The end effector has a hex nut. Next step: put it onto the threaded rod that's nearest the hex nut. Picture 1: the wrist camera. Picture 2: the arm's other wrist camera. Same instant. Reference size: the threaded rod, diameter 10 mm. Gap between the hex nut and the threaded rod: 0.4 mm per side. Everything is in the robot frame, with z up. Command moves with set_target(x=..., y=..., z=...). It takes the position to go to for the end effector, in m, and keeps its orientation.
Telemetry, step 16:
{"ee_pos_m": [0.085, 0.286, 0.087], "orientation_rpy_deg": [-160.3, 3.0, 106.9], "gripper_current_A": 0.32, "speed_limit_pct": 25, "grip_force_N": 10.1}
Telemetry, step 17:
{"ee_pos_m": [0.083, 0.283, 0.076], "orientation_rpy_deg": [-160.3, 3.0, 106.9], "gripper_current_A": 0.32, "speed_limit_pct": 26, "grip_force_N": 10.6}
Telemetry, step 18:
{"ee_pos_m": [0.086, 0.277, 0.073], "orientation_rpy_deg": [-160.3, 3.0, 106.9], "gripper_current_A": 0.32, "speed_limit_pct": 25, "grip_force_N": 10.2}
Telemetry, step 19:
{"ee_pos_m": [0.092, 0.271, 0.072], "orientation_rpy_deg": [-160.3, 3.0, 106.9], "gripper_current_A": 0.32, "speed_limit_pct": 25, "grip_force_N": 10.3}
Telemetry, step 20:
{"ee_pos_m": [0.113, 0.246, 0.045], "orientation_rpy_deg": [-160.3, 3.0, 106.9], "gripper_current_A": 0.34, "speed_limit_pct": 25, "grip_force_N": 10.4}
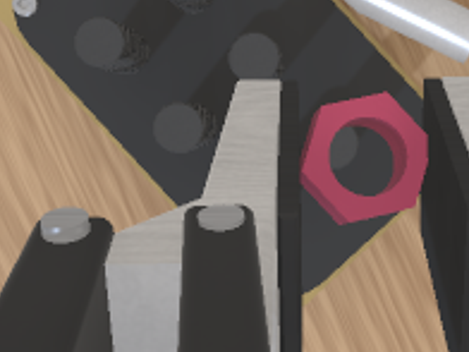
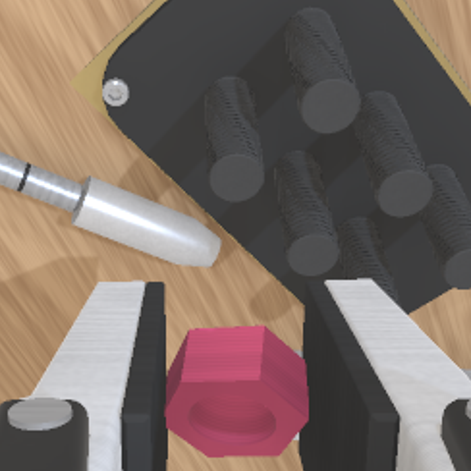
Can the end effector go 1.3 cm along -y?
set_target(x=0.113, y=0.233, z=0.045)
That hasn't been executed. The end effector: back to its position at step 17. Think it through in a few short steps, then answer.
Now at [0.113, 0.246, 0.045]
Move by [-0.030, 0.037, 0.031]
x: 0.113 - 0.030 = 0.083
y: 0.246 + 0.037 = 0.283
z: 0.045 + 0.031 = 0.076
Answer: set_target(x=0.083, y=0.283, z=0.076)
